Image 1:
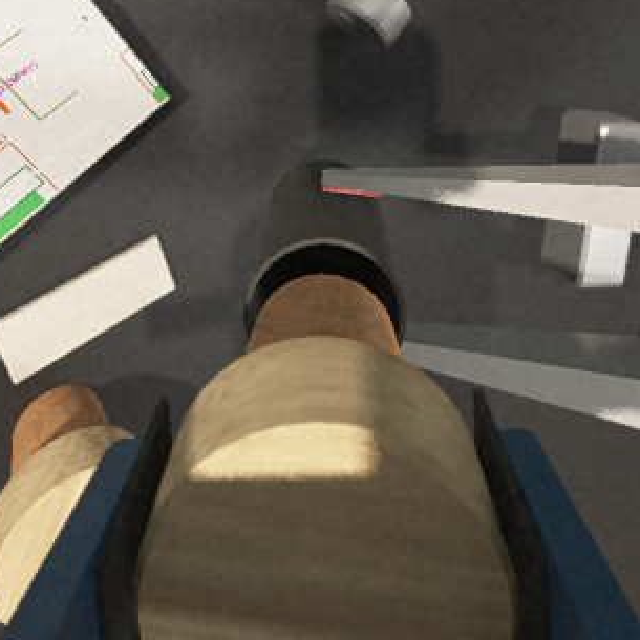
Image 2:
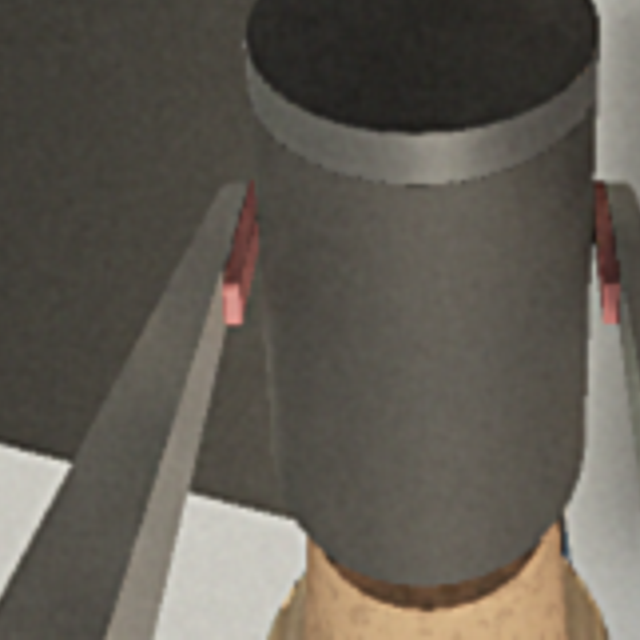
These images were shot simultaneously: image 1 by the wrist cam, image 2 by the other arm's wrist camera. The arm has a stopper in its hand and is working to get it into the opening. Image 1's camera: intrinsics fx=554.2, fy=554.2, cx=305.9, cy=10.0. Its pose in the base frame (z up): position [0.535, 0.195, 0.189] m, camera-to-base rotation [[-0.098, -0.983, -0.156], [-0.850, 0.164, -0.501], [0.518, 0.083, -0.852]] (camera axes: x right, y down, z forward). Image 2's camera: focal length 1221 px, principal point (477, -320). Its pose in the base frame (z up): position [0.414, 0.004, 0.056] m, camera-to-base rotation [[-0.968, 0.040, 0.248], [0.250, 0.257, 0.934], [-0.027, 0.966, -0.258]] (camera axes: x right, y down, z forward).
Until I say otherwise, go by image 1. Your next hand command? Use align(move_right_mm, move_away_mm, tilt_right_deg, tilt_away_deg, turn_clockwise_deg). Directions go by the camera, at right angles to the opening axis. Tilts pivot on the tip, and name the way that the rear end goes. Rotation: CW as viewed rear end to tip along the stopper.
align(0.2, -0.1, 0, 0, 0)
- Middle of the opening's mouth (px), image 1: (324, 317)
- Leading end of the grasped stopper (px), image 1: (323, 343)
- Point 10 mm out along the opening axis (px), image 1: (324, 349)
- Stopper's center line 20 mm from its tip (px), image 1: (323, 428)
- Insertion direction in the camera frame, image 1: [0.03, -0.04, 1.00]
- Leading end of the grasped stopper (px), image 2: (432, 483)
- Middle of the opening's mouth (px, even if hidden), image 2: (430, 428)
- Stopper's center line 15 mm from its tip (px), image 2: (434, 583)
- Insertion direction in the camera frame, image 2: [0.00, -0.95, -0.31]
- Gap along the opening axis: 8 mm
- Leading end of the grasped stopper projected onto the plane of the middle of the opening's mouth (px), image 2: (431, 426)
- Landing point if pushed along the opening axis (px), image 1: (323, 318)
